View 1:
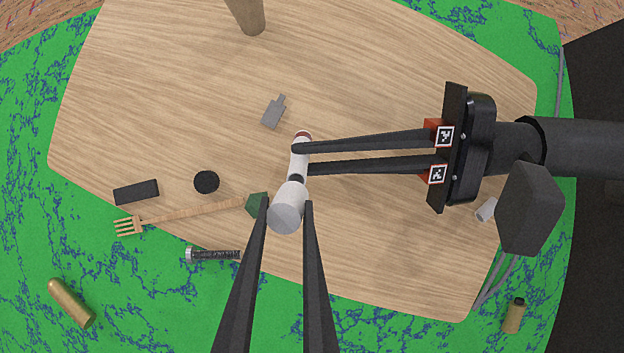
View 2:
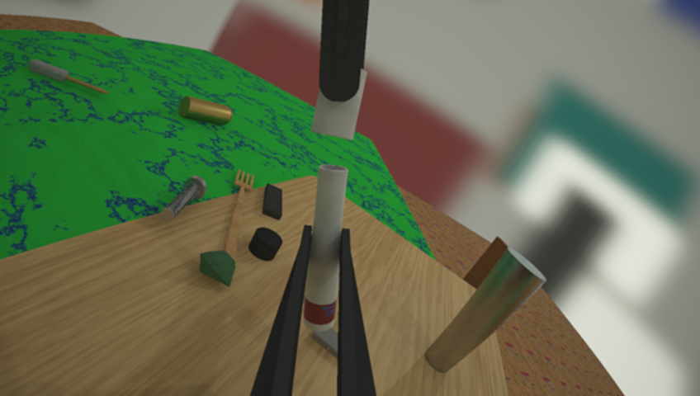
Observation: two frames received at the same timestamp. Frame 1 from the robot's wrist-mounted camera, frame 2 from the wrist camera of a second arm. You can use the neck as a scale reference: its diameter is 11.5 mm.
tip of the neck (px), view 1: [296, 181]
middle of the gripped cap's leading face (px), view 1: [293, 194]
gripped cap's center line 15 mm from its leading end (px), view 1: [288, 207]
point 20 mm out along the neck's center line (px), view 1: [293, 199]
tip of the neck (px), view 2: [333, 167]
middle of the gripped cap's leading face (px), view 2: [331, 135]
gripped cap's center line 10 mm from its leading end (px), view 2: [337, 110]
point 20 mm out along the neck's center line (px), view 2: [338, 116]
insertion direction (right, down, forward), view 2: [-0.11, 0.95, 0.29]
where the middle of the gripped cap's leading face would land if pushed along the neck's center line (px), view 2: [328, 166]
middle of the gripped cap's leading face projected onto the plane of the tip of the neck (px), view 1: [295, 184]
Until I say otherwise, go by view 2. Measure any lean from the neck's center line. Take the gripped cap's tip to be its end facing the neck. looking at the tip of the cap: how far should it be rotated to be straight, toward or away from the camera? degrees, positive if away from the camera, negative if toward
+6°
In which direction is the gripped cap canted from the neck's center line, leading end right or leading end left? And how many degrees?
left, 6 deg
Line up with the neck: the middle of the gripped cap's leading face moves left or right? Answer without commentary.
right
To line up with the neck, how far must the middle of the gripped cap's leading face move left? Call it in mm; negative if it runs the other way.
-2
